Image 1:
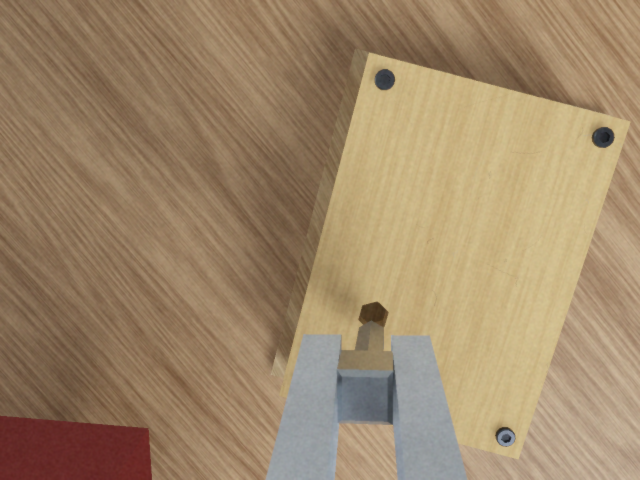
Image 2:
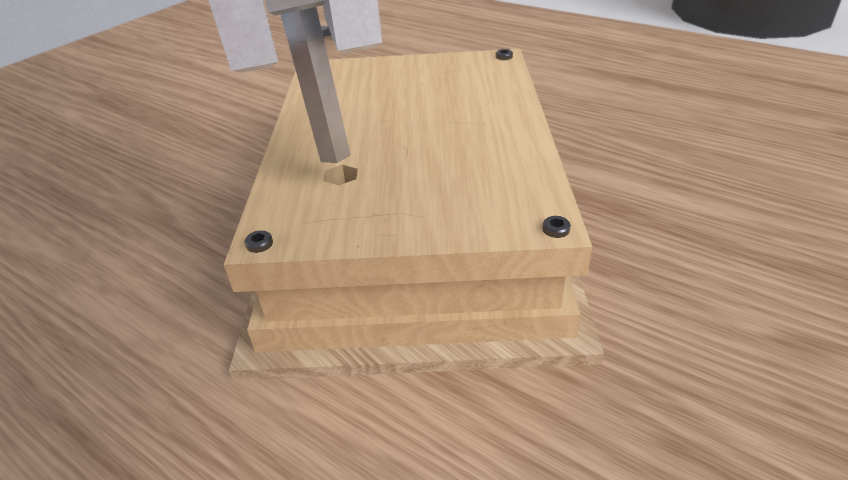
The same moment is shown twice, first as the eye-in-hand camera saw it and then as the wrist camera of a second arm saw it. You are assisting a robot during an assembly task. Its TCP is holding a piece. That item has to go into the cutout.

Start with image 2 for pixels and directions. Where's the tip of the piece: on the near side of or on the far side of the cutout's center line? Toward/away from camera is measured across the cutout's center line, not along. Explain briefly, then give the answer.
Image 2: tip at [334, 155], cutout at [340, 174]
Image 1: tip at [371, 334], cutout at [373, 316]
Let g be the gap along the axis, d the offset away from image 2's camera, and s the offset to the right in image 2
s ≈ -0.5 mm
In image 2 it looks 4.1 mm out along the axis: 0.85 g + 0.53 d = 4.1
In image 1 it looks 4.4 mm out along the axis: 0.26 g - 0.94 d + 0.23 s = 4.4
Solving: g = 6.7 mm, d = -3.0 mm
Final answer: near side
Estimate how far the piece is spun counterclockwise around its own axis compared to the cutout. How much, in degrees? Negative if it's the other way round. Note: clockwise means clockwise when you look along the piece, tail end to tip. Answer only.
15
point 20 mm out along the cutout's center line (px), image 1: [377, 338]
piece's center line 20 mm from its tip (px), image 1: [369, 357]
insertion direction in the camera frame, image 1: [0.04, -0.14, 0.99]
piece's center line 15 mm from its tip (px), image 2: [317, 88]
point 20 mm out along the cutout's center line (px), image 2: [326, 89]
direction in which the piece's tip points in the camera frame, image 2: [0.12, 0.77, 0.63]
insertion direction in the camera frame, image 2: [0.05, 0.77, 0.64]
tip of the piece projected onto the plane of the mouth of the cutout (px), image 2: [339, 182]
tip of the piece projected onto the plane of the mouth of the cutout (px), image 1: [370, 326]
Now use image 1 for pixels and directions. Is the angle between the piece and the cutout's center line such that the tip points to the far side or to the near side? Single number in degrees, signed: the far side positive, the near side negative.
2
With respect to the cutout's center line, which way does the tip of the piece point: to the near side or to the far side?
far side
